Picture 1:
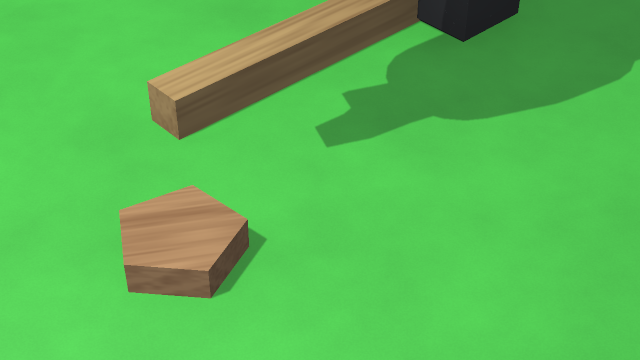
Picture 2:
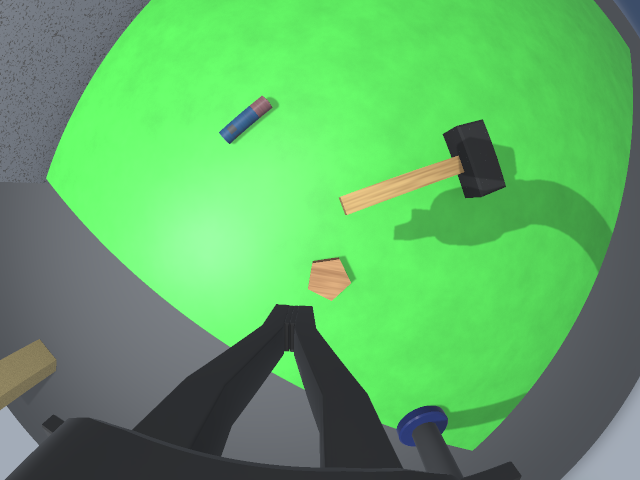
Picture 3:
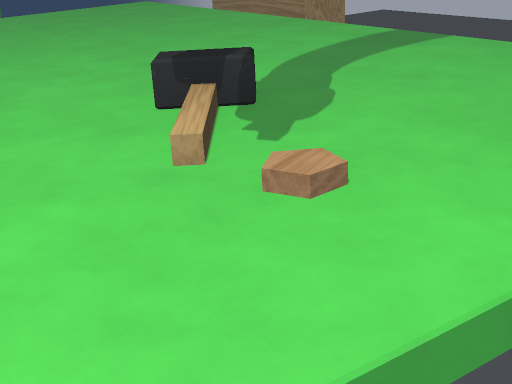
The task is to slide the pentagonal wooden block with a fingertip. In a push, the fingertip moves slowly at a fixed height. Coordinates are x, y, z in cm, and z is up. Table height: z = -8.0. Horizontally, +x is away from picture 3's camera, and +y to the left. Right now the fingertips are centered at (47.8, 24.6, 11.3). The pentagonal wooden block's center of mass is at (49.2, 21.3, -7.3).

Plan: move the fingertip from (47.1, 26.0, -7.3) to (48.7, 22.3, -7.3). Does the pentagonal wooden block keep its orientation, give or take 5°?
Yes
